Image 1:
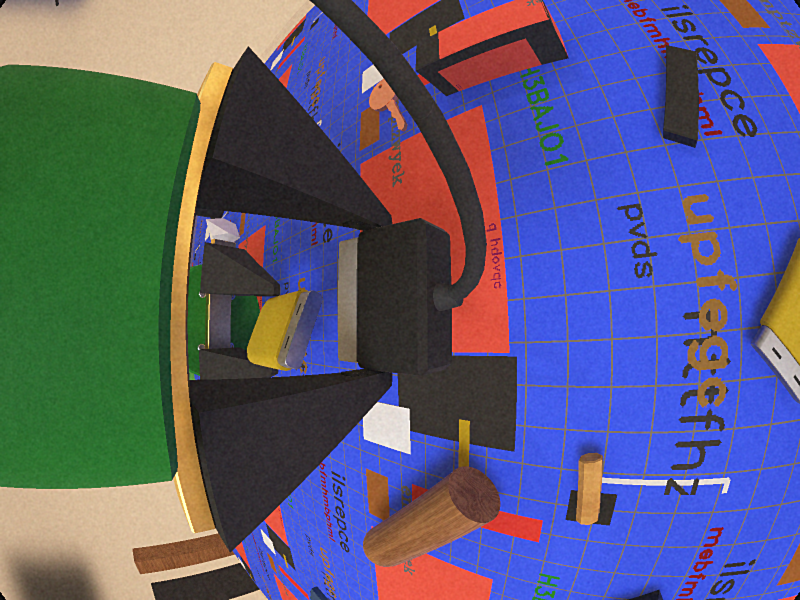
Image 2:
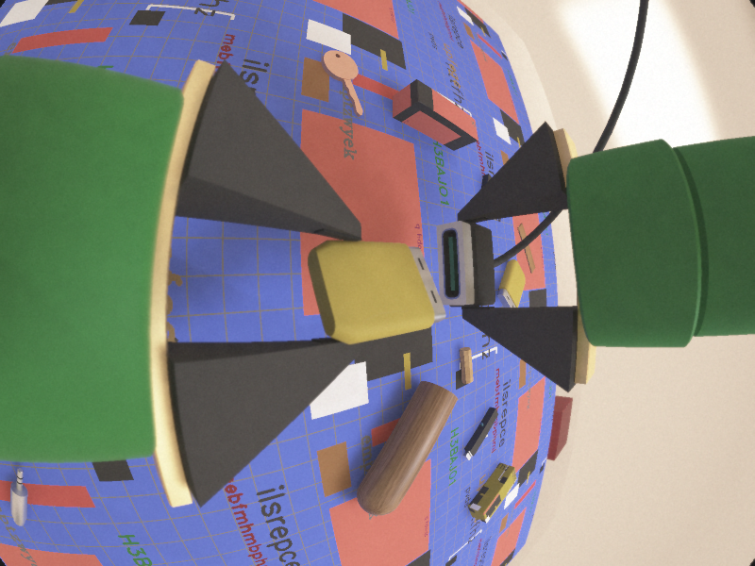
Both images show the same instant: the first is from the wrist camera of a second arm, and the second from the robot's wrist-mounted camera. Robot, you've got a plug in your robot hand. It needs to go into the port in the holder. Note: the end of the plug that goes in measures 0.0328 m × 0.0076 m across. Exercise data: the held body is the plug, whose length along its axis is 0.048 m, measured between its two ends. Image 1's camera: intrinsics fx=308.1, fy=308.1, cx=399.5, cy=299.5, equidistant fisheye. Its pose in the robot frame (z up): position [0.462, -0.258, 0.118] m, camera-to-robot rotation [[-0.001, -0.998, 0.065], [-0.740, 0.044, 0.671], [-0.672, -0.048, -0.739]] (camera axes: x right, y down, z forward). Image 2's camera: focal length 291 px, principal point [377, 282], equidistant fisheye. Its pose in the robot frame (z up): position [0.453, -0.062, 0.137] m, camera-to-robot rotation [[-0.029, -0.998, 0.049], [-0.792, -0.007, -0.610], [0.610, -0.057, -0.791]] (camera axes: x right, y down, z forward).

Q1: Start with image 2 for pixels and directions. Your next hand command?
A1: Swing the plug's back end 4 deg toward the top of the picture and 6 deg toward the viewer, pivoting on its leading end. Twist it 23 deg clockwise, as seen from its back end. Shift the plug 9.8 mm toward the top of the picture and 4.6 mm away from the viewer. Then guide it straight in.

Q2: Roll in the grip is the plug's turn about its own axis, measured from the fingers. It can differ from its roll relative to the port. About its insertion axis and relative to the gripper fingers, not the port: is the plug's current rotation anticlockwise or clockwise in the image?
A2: anticlockwise

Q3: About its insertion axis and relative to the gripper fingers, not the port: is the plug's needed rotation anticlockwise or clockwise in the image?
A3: clockwise
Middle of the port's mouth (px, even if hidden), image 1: [354, 301]
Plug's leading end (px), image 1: [304, 329]
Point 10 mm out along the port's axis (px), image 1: [334, 302]
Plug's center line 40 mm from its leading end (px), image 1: [266, 330]
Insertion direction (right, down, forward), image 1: [0.81, -0.04, -0.59]
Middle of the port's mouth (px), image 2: [451, 263]
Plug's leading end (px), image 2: [427, 283]
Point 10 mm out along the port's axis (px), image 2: [439, 261]
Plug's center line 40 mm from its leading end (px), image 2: [342, 289]
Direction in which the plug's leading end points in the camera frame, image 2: [0.80, -0.05, 0.60]
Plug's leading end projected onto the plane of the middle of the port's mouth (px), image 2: [457, 284]
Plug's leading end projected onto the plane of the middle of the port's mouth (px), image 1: [347, 331]

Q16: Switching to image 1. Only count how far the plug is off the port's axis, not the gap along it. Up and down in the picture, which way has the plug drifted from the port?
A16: Down

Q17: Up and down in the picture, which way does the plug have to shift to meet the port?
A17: Up
